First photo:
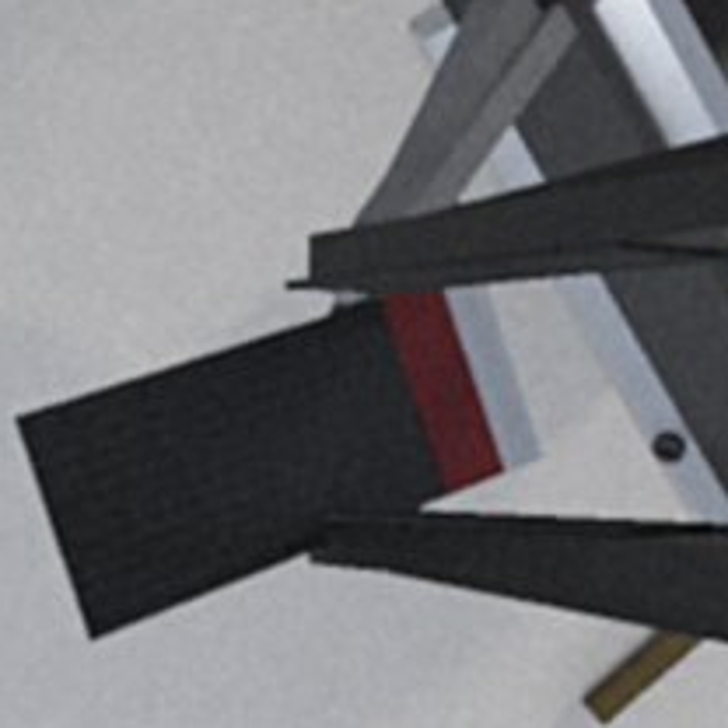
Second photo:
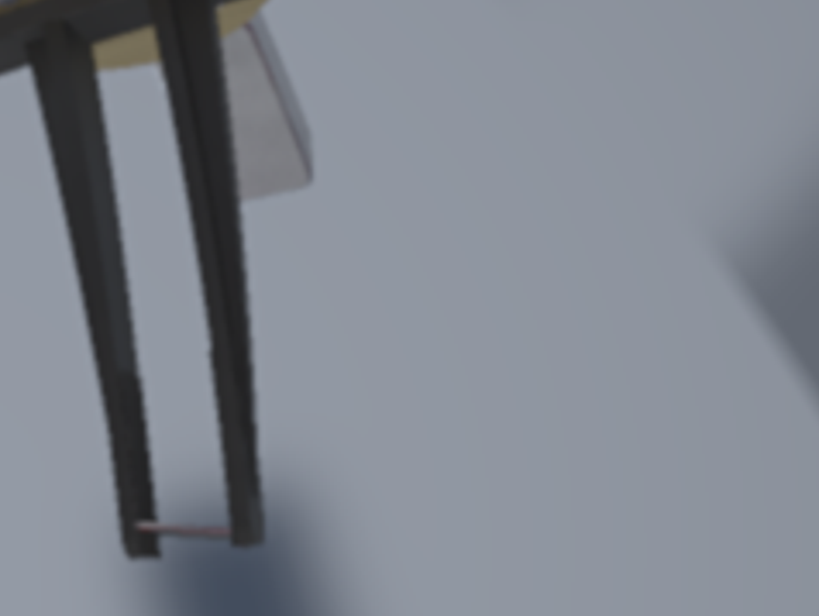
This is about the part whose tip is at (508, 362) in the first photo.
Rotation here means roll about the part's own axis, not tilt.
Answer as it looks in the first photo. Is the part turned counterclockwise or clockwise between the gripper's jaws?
counterclockwise
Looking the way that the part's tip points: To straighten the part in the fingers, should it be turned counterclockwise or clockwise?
clockwise
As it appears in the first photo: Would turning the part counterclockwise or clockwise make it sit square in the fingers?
clockwise
